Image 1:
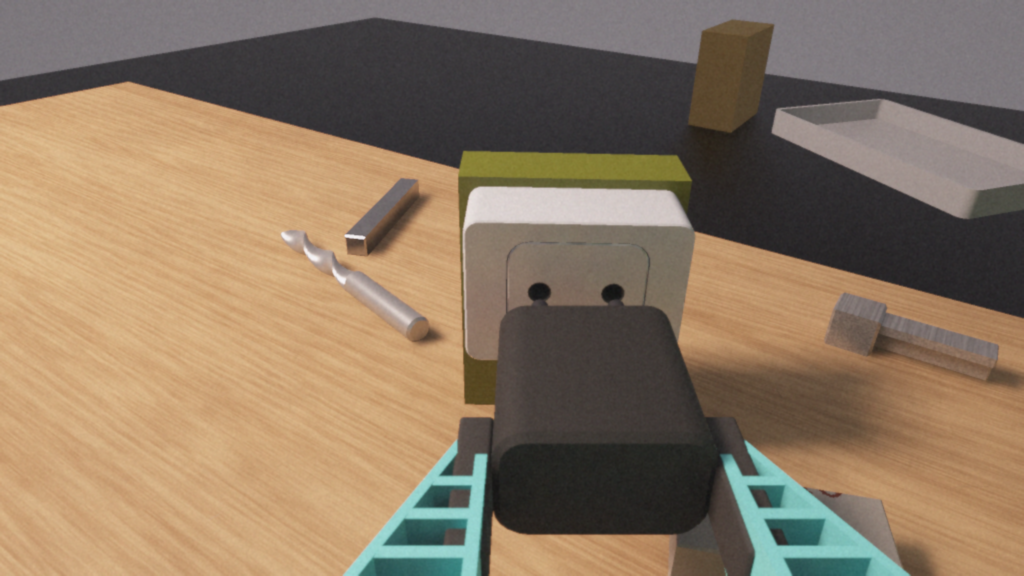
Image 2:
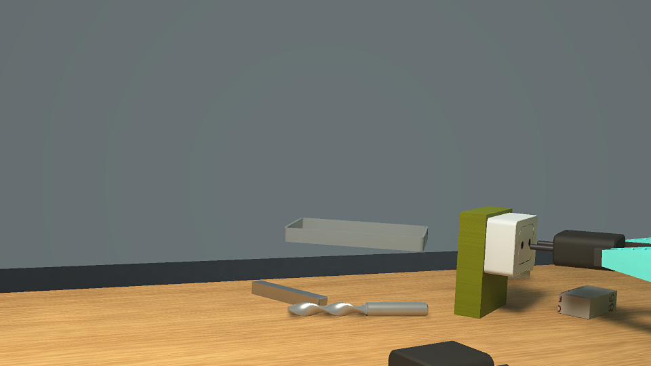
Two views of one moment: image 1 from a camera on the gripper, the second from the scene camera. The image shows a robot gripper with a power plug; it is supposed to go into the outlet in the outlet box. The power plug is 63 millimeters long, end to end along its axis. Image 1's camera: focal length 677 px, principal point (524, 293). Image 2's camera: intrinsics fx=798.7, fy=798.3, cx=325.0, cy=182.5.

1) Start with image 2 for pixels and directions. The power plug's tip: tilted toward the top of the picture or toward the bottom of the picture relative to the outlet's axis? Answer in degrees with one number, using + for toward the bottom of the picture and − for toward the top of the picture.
2

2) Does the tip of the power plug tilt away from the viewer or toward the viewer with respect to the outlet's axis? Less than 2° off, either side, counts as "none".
none

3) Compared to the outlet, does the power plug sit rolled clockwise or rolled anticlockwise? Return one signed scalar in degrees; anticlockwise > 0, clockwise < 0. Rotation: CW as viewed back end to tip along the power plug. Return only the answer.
1

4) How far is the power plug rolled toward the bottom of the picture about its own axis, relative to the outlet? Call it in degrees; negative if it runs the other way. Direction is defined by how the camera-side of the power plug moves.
1

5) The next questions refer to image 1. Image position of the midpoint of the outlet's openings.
(576, 293)

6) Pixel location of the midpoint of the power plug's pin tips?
(577, 306)

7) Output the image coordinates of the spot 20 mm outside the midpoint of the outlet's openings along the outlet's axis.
(582, 336)

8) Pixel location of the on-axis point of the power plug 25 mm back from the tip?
(585, 363)

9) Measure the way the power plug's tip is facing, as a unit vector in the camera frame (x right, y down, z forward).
[0.00, -0.48, 0.88]

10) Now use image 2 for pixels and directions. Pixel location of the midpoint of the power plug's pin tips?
(534, 244)

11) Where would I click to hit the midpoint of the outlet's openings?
(526, 243)

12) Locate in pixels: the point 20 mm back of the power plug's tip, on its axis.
(560, 247)

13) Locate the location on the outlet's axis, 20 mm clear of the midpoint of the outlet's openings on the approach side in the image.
(552, 247)

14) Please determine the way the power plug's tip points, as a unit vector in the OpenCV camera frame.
[-0.86, -0.05, 0.51]

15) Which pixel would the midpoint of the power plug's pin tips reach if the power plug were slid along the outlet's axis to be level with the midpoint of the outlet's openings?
(525, 243)

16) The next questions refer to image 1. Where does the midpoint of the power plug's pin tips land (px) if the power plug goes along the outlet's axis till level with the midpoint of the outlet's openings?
(575, 293)

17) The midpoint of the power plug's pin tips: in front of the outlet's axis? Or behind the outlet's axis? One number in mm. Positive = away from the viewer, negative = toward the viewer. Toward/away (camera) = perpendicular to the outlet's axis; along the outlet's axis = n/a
0.1

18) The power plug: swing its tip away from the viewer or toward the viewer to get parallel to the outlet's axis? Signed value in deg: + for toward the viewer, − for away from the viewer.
2

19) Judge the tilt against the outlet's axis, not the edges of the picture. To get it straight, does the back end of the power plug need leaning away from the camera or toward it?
Away from the camera
